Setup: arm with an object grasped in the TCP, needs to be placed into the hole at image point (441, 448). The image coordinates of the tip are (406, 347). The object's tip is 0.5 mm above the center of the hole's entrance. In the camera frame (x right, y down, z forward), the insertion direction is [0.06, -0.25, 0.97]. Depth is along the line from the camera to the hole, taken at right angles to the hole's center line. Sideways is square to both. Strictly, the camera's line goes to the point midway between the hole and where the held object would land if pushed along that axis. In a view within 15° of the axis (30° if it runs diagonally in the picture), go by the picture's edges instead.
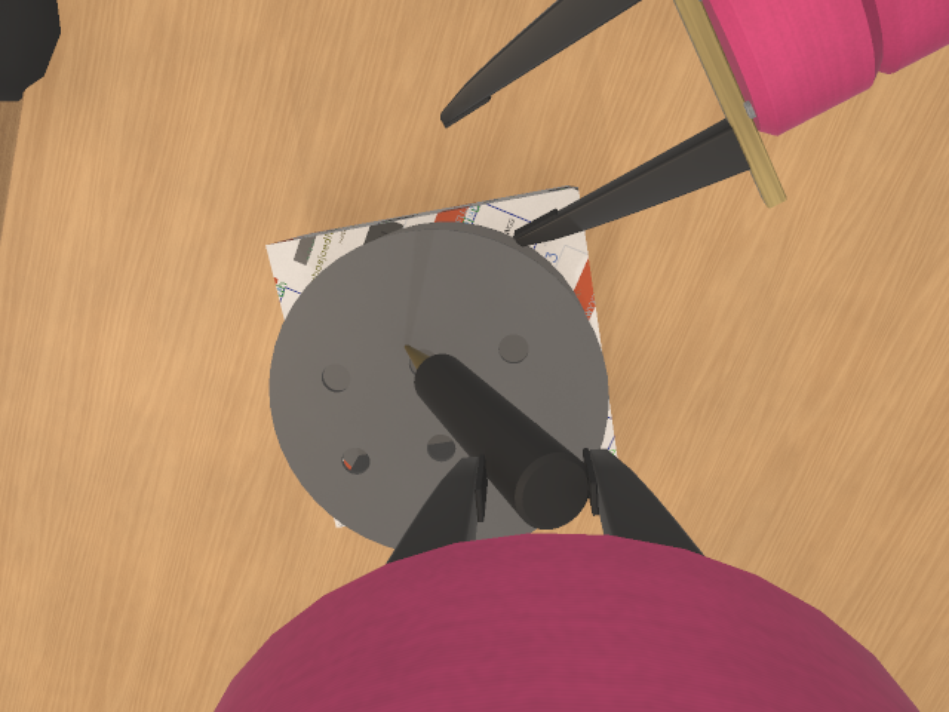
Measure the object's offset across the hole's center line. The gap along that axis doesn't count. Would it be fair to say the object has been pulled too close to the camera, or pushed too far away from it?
pulled
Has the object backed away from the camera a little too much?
No
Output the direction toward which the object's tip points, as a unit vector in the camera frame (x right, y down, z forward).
[-0.32, -0.24, 0.92]
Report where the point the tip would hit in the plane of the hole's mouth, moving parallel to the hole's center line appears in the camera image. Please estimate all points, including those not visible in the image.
(407, 346)
